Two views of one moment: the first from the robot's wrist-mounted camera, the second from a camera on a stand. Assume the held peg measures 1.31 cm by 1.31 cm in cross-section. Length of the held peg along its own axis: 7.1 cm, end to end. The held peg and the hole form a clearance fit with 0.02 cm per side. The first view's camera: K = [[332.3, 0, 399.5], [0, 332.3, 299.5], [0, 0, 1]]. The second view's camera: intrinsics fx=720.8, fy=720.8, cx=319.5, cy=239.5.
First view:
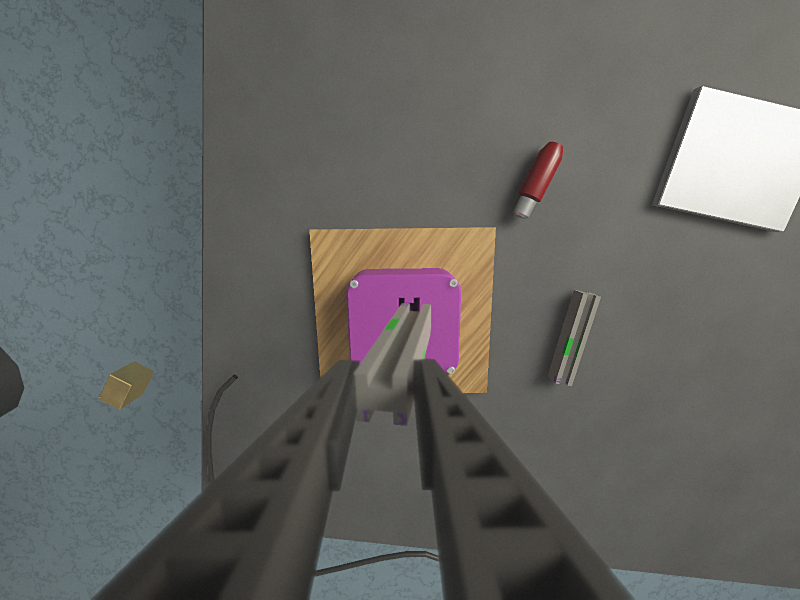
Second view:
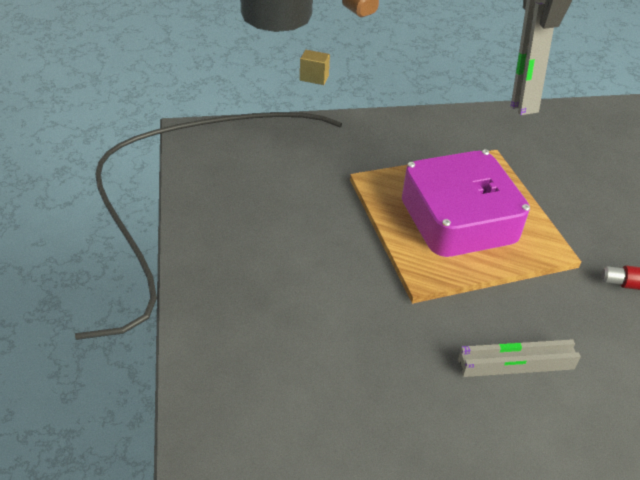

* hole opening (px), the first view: (408, 308)
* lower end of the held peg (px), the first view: (416, 318)
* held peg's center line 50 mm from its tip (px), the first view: (396, 364)
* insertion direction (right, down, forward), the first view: [0.00, -0.23, 0.97]
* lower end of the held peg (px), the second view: (524, 109)
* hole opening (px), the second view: (485, 185)
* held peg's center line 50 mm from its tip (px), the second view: (536, 34)
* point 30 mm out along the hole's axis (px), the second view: (494, 152)
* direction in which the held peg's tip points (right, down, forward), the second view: [0.01, 0.81, 0.58]
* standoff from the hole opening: 64.3 mm
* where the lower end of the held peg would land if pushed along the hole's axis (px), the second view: (502, 184)
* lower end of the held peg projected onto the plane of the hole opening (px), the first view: (411, 289)

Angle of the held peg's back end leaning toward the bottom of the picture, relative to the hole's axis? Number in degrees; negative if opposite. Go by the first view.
0

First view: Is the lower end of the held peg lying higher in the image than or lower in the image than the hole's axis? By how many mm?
higher, 12.6 mm

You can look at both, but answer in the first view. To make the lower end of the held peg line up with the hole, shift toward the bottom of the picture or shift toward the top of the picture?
down
